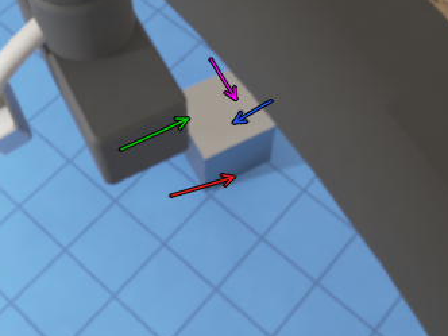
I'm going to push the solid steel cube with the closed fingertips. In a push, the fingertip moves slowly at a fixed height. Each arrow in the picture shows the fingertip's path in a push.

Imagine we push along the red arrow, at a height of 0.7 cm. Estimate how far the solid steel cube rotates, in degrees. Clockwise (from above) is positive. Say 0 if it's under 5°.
-20
